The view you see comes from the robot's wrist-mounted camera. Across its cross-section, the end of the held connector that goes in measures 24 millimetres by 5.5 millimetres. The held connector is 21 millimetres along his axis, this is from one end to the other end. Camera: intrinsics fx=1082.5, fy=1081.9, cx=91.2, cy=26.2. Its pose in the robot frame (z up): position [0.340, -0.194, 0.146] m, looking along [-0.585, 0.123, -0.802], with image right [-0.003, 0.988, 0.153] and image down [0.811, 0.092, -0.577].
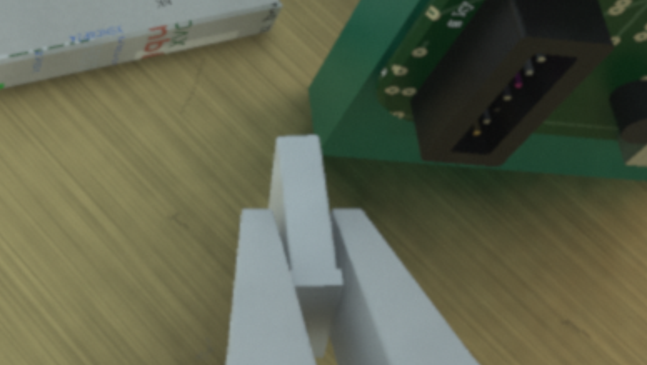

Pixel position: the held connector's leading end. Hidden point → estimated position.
(291, 178)
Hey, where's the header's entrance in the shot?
(510, 107)
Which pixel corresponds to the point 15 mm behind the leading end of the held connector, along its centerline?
(303, 280)
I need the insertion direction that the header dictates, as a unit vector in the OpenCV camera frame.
[0.00, -0.81, 0.58]
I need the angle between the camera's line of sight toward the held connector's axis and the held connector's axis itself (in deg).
63
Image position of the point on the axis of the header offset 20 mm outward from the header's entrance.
(548, 253)
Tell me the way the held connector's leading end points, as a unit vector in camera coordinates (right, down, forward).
[0.00, -0.81, 0.58]
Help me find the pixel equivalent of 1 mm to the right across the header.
8.3
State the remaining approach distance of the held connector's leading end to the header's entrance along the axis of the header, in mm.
2.2 mm
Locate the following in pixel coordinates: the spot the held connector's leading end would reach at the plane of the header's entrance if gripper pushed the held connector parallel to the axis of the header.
(289, 164)
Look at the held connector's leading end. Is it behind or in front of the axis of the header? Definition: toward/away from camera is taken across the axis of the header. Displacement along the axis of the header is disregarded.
behind
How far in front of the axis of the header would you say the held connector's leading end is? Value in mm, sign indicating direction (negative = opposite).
-6.5
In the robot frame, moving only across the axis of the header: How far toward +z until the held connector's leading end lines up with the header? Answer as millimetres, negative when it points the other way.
19.0
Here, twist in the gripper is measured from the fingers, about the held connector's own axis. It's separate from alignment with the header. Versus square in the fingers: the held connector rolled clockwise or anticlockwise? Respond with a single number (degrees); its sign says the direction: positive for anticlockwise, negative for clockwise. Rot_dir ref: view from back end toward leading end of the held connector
5
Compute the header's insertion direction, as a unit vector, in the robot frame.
[-1.00, 0.00, 0.00]
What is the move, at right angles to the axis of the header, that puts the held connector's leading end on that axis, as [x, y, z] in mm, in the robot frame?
[0.0, 23.4, 19.0]
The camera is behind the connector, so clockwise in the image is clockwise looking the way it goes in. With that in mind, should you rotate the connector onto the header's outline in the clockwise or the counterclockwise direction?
Rotate it in the clockwise direction.
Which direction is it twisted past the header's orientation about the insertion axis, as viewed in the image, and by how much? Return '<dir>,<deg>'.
counterclockwise,13
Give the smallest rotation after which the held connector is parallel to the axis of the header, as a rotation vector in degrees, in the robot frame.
[0, 0, 0]
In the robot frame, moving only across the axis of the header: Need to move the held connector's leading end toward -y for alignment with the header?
no
